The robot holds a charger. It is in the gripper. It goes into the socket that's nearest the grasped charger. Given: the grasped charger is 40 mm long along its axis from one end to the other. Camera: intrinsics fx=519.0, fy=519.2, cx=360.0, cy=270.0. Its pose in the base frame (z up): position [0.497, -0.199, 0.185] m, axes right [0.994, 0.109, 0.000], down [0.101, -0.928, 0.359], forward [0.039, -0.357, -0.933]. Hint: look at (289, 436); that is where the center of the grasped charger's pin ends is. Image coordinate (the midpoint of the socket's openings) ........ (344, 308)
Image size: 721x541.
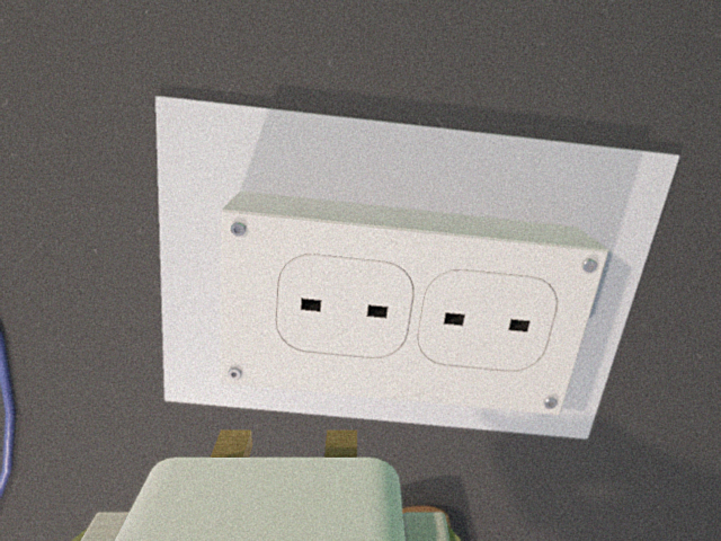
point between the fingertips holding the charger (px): (272, 530)
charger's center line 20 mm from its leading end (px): (275, 511)
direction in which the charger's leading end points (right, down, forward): [0.00, -0.36, 0.93]
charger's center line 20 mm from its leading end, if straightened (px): (275, 511)
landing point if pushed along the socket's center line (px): (315, 303)
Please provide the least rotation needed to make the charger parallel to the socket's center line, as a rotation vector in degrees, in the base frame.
[0, 0, 0]
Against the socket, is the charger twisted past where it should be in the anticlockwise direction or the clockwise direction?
anticlockwise
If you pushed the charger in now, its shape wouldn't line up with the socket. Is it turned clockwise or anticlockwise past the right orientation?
It's turned anticlockwise past it.
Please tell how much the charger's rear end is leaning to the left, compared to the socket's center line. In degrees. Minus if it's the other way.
0.0
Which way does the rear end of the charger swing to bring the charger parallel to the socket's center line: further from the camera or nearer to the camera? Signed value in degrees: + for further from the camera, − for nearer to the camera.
0.0
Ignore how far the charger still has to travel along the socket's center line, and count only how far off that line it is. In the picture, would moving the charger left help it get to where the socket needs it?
No
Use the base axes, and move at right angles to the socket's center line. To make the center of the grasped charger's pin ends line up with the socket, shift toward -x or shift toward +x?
+x
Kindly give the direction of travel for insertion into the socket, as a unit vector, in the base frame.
[0.00, 0.00, -1.00]
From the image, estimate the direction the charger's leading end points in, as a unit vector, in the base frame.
[0.00, 0.00, -1.00]
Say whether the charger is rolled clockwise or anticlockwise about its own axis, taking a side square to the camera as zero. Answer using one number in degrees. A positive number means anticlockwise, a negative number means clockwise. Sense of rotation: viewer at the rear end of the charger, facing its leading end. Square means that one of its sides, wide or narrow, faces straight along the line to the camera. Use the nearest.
11.7
